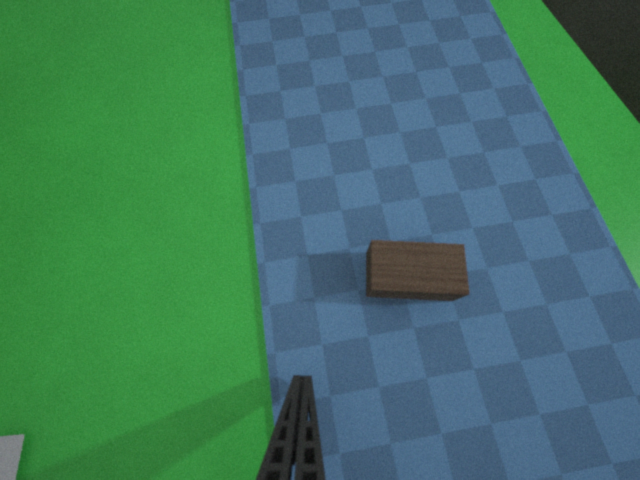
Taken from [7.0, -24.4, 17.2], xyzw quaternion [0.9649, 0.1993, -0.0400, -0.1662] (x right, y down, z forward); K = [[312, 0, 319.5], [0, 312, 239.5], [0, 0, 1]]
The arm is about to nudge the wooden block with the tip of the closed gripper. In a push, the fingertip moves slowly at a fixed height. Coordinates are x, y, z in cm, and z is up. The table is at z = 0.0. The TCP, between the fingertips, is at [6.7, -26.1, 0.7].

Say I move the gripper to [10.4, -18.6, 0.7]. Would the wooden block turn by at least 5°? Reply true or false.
false

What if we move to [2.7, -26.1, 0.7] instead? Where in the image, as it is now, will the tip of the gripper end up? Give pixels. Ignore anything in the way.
[230, 347]

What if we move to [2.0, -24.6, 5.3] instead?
[199, 301]
